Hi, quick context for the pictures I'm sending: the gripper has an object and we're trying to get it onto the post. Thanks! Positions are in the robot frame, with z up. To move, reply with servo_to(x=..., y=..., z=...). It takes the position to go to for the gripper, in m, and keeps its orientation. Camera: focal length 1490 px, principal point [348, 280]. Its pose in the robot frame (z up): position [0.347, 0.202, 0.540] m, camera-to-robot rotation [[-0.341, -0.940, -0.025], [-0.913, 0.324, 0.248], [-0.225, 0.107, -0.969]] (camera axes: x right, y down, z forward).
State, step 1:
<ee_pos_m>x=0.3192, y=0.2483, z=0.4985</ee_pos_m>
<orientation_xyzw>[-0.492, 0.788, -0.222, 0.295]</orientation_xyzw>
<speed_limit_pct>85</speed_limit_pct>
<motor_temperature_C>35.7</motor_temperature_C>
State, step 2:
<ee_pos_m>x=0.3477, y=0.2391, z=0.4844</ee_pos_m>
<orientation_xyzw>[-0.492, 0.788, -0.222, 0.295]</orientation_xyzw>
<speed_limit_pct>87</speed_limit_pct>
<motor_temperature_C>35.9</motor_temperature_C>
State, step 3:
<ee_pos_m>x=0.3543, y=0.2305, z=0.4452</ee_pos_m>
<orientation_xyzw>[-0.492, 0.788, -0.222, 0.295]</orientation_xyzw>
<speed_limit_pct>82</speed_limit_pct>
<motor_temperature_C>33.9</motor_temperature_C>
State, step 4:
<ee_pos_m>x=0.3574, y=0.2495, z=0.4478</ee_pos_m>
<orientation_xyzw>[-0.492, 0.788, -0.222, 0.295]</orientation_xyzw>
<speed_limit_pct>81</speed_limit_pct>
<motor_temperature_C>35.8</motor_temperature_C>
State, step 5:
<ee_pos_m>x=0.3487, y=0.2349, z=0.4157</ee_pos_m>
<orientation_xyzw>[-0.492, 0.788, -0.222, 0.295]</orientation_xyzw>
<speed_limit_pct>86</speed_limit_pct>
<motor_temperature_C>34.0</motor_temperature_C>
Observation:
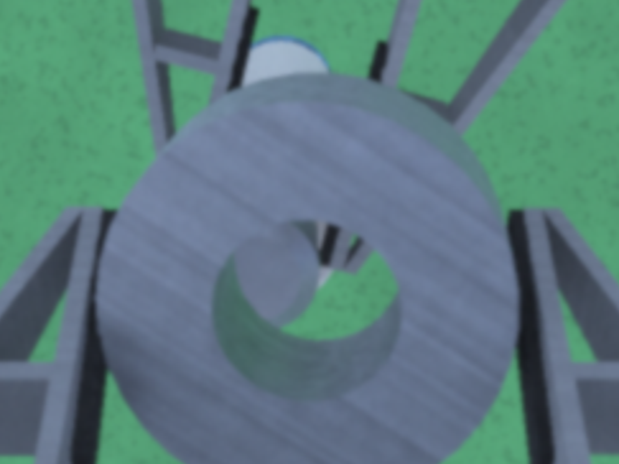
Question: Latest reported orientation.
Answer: [-0.492, 0.788, -0.222, 0.295]
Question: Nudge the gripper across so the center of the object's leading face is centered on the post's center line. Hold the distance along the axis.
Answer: servo_to(x=0.3415, y=0.2449, z=0.4155)
